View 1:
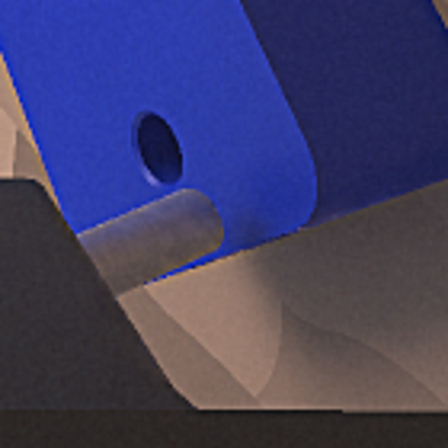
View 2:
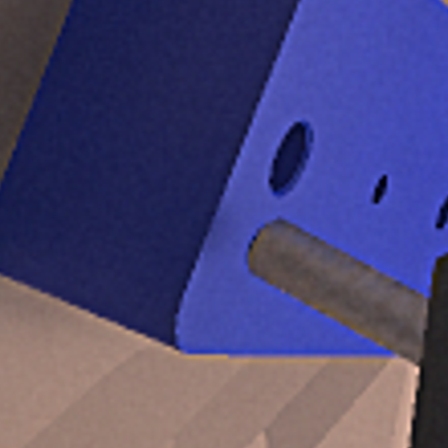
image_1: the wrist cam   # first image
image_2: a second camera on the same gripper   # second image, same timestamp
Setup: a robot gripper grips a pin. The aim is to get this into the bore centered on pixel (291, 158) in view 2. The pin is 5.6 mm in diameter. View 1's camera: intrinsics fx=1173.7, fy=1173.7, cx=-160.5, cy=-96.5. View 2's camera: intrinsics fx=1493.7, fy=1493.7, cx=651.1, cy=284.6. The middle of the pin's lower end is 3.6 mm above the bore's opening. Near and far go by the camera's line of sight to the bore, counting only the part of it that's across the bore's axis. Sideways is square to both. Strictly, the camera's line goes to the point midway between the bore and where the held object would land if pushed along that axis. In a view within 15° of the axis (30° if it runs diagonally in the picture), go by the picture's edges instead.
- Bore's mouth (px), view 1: [156, 150]
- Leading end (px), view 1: [203, 217]
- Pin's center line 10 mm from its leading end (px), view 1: [118, 255]
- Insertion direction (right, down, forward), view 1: [0.91, -0.15, 0.38]
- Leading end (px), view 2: [262, 243]
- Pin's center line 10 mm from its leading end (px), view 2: [354, 294]
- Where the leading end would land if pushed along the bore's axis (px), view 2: [227, 229]
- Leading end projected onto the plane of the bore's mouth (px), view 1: [235, 207]
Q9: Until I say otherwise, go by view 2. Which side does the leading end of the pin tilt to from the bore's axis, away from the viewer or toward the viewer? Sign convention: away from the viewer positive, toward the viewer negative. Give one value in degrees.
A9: 5
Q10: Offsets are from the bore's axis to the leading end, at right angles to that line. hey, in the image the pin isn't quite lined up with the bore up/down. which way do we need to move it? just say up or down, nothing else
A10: up
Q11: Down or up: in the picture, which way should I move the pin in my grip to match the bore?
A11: up
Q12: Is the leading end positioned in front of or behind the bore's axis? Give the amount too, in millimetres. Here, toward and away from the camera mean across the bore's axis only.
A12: 7.2 mm in front
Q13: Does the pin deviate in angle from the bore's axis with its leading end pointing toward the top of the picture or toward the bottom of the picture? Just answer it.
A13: Up
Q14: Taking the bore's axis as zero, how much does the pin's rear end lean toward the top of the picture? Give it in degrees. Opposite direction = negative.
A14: -6
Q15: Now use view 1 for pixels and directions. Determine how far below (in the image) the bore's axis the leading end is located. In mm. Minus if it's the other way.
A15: 6.8
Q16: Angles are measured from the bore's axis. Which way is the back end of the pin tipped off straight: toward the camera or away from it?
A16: The back end is tipped toward the camera.
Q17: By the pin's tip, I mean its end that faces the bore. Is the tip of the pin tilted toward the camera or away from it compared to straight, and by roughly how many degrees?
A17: Away from the camera, 6°
